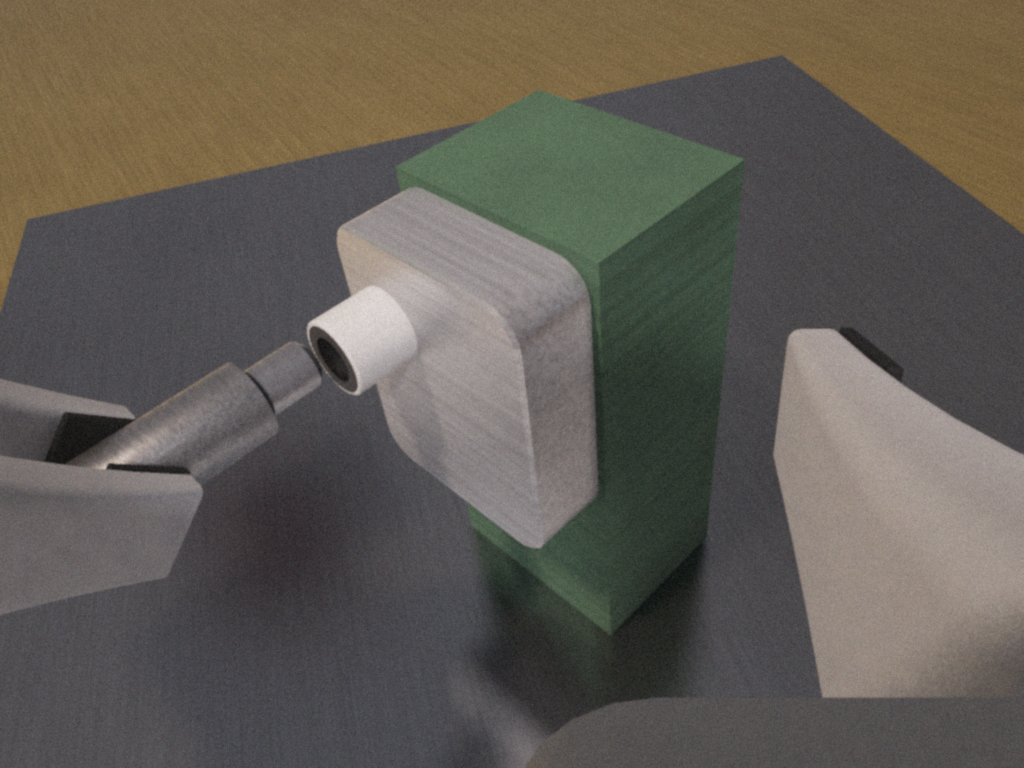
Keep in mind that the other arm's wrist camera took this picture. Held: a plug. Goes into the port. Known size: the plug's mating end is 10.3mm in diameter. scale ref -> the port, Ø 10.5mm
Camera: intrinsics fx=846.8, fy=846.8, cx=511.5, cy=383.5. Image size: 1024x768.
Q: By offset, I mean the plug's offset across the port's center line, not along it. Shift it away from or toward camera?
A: Away
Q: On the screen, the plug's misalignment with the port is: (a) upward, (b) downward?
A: (a) upward
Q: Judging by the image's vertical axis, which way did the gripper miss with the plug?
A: Up
